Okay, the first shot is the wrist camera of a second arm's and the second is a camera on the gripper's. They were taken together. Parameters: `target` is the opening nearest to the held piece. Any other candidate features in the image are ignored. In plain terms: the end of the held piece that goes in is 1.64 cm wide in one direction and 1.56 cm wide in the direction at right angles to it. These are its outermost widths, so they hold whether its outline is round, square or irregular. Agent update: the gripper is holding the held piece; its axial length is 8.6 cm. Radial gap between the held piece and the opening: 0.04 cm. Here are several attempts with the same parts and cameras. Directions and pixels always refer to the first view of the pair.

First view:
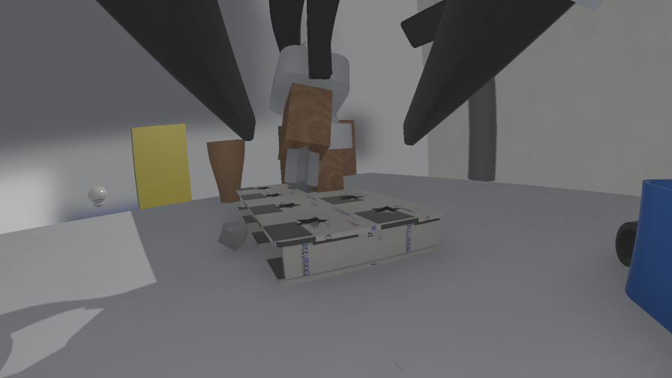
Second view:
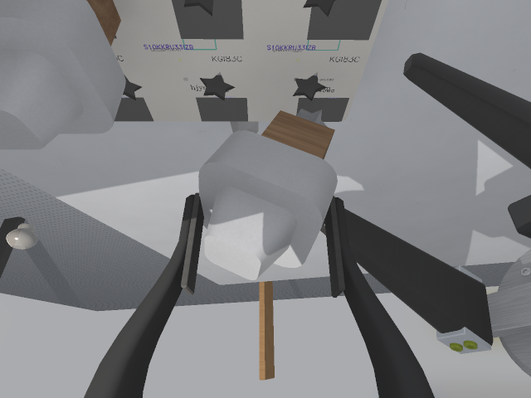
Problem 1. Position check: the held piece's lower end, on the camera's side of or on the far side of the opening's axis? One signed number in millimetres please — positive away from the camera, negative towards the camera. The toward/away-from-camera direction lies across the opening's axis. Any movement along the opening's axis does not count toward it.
-2.4
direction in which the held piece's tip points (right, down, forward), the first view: [-0.03, 0.95, -0.32]
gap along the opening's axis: 18.6 mm

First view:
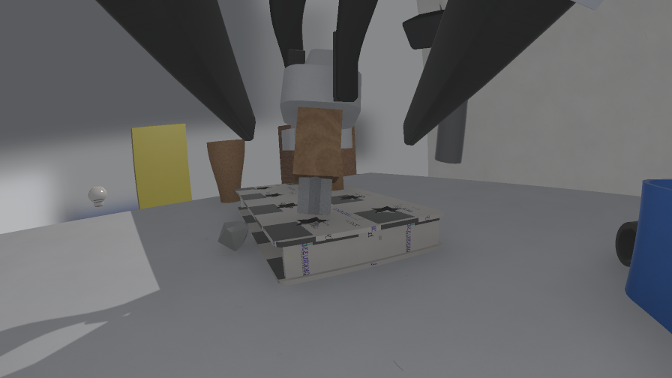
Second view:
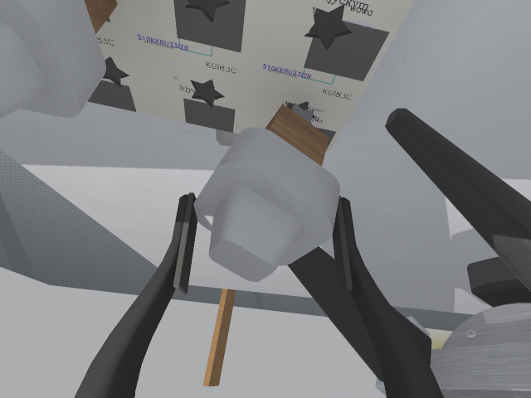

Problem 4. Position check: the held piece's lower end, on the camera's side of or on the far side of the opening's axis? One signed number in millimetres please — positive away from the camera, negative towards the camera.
-1.0
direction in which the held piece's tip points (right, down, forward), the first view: [-0.05, 0.99, -0.10]
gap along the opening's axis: 4.0 mm
